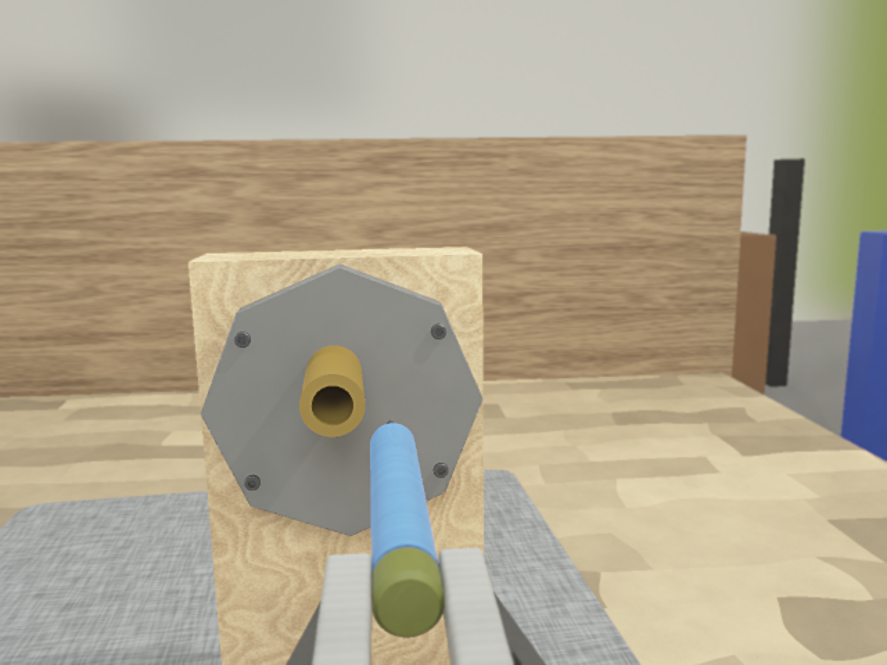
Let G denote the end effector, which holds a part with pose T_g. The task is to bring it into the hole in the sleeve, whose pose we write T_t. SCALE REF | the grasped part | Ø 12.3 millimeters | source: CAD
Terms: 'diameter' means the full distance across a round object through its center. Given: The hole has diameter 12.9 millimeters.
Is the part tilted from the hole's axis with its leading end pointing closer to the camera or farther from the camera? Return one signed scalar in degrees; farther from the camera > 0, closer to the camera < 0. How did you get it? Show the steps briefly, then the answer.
Leading end at [390, 422]
50 mm back along its center line: [396, 486]
If it were straight, that would be at [404, 488]
The difference has a component of 2.5 px closer to the camera
At about 3.98 px/mm, that's 2.5 / 3.98 = 0.6 mm
Its rear end leans asin(0.6 / 50) = 1° that way, so its leading end points farther from the camera
Answer: 1
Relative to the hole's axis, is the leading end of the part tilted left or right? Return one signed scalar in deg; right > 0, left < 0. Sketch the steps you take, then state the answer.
Leading end at [390, 422]
50 mm back along its center line: [396, 486]
If it were straight, that would be at [404, 488]
The difference has a component of 7.1 px left
At about 4.25 px/mm, that's 7.1 / 4.25 = 1.7 mm
Its rear end leans asin(1.7 / 50) = 2° that way, so its leading end points right
Answer: 2
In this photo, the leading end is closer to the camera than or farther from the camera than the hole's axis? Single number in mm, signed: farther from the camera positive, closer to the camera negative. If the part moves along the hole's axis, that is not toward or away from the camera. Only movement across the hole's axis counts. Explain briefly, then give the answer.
Leading end at [390, 422], hole at [332, 405]
Gap along the axis ≈ 8.5 mm
Pushed straight in, it lands at [388, 413]
Its miss has a component of 13.6 px farther from the camera
Scale that way ≈ 3.07 px/mm
Offset = 13.6 / 3.07 = 4.4 mm
Answer: 4.4
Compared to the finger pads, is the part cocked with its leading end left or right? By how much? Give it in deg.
left, 1 deg
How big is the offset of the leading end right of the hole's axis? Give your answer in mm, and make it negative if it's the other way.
17.1
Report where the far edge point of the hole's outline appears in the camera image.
[334, 425]
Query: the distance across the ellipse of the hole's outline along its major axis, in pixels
42 px
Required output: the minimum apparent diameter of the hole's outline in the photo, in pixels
40 px
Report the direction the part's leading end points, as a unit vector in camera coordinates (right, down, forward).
[-0.10, -0.18, 0.98]
